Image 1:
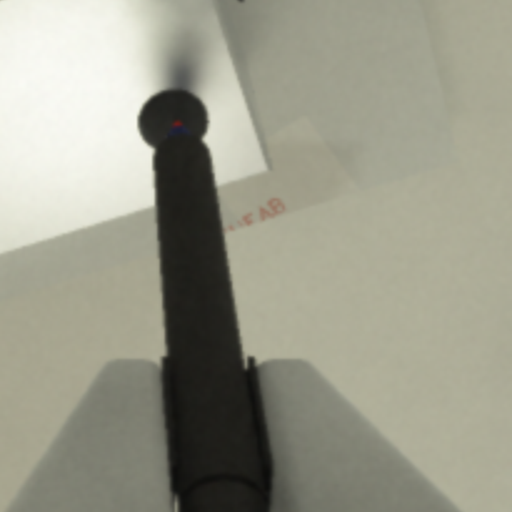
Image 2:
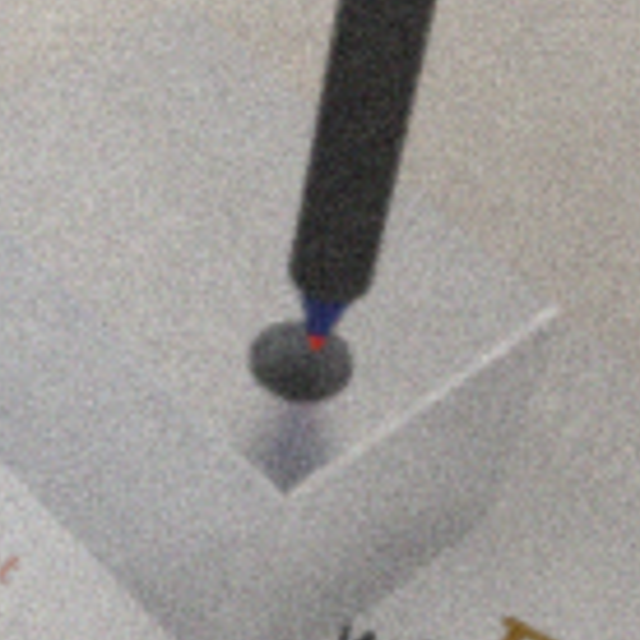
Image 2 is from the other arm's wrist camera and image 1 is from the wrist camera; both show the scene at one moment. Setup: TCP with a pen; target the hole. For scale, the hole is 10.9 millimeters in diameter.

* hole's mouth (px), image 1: [173, 121]
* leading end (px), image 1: [177, 123]
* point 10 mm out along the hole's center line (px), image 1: [176, 152]
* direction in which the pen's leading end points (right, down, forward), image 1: [0.02, -0.52, 0.86]
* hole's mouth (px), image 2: [300, 361]
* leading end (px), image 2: [314, 346]
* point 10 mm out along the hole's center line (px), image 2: [313, 298]
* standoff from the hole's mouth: 2.7 mm
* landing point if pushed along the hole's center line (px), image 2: [311, 362]
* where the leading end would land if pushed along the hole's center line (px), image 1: [176, 116]
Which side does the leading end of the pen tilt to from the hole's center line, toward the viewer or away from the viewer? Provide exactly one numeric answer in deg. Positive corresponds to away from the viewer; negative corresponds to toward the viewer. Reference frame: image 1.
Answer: 0
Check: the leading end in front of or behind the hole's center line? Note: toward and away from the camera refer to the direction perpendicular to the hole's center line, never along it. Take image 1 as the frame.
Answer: in front
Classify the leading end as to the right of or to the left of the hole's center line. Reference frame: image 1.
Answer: right
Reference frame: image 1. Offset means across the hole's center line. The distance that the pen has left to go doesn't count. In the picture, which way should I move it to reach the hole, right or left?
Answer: left
